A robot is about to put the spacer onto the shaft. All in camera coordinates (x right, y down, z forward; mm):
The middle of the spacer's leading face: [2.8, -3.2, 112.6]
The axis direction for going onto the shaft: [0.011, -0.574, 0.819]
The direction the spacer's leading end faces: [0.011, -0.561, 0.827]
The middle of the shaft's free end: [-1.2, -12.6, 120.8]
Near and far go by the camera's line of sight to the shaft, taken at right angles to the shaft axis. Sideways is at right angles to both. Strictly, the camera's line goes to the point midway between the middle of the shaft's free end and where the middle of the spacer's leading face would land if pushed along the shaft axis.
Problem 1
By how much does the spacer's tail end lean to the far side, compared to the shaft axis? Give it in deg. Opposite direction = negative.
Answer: -0.9
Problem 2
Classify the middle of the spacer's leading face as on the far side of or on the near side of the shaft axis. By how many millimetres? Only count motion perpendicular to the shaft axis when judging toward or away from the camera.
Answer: Far side, 3 mm
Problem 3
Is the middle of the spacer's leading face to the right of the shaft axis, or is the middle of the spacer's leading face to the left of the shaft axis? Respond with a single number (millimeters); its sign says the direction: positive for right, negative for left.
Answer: 4
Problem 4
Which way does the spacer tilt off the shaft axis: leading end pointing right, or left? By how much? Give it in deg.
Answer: 0.0°
